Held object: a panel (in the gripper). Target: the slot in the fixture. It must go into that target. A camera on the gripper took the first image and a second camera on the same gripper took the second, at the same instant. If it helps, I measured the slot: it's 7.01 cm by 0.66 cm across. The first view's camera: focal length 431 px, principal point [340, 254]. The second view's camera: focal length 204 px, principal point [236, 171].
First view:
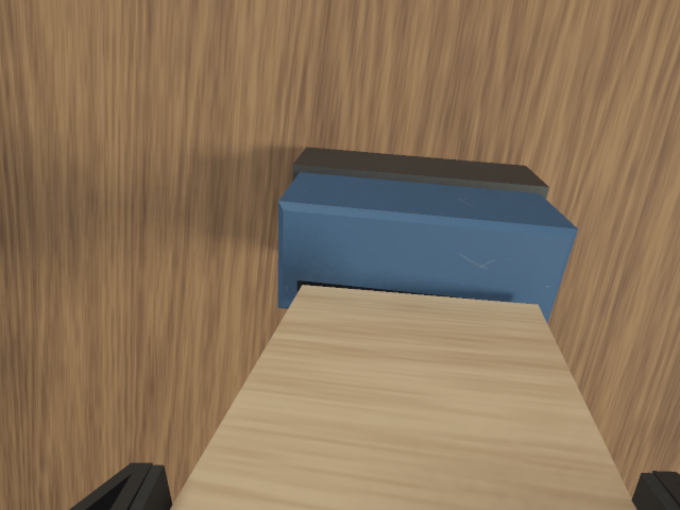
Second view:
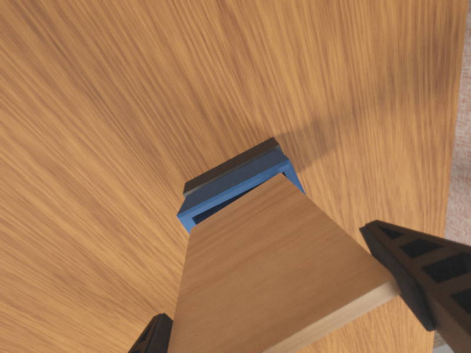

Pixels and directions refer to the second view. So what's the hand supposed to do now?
Tilt the panel's rear end 5° left, pivoting on its leading end. Roll it 4° clockwise, as seen from its rear end. Shift the panel 1 mm right and 2 mm toward the camera. Then push it straight in.

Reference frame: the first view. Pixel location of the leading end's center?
[414, 303]

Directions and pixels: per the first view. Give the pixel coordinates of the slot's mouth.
[407, 301]

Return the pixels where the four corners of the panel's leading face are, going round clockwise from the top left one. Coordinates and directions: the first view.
[302, 284], [537, 304], [534, 323], [303, 302]

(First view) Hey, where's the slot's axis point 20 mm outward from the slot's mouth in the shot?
[410, 339]

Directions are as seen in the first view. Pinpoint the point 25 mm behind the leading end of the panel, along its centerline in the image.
[411, 351]

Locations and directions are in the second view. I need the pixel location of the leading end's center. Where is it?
[237, 204]

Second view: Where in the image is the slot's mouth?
[238, 199]

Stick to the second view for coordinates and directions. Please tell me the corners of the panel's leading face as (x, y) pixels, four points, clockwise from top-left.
[190, 228], [280, 172], [285, 179], [196, 234]

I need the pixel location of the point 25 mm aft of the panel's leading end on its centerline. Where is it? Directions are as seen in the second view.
[242, 224]

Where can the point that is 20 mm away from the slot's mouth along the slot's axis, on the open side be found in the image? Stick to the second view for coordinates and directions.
[239, 214]

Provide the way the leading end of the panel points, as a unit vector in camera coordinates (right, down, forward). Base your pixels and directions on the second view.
[-0.11, -0.29, 0.95]

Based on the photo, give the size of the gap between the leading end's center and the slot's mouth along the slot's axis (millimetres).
3 mm

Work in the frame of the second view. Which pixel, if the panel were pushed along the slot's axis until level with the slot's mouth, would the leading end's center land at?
[237, 202]

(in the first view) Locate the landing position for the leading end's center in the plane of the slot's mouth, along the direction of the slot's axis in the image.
[413, 297]
